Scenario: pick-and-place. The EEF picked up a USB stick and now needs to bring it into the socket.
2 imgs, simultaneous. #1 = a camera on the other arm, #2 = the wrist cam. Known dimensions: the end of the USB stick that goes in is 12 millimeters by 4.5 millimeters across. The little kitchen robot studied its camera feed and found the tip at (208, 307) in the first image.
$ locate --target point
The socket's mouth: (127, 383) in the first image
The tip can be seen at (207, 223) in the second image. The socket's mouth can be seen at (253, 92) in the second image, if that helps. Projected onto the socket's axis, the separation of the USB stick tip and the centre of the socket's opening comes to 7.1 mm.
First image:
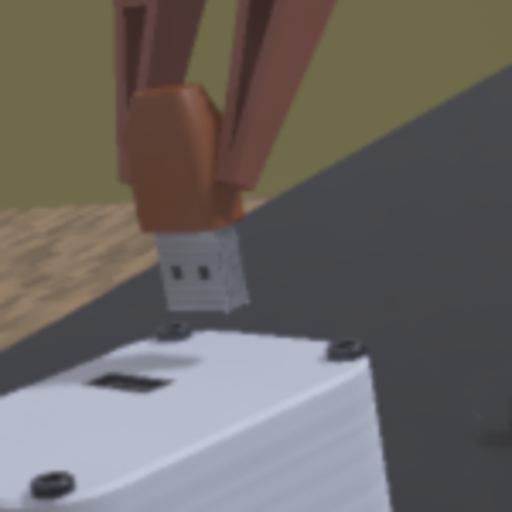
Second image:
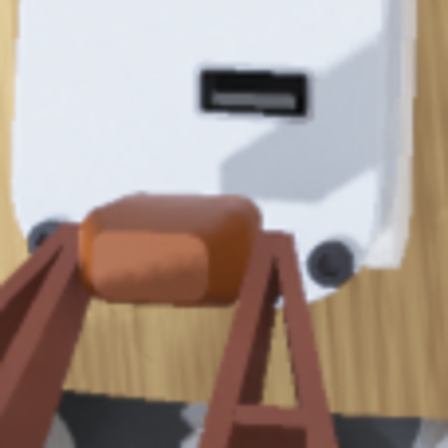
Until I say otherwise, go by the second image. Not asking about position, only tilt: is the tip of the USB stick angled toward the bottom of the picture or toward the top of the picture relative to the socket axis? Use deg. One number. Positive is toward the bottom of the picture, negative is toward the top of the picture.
0
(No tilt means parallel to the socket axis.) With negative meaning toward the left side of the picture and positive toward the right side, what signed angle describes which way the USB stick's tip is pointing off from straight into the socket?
-3°
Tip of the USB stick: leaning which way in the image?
Left
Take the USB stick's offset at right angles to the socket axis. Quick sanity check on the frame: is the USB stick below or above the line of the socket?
Below
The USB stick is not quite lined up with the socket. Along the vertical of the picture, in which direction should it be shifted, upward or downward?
Upward
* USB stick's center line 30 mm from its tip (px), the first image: (168, 102)
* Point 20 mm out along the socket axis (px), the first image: (104, 245)
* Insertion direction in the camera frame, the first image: [0.17, 0.97, 0.17]
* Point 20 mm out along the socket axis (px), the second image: (219, 95)
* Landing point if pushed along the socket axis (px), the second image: (219, 216)
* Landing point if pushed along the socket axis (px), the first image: (216, 354)
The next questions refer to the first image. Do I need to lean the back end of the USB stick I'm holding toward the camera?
Yes.
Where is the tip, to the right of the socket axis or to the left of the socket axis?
Right
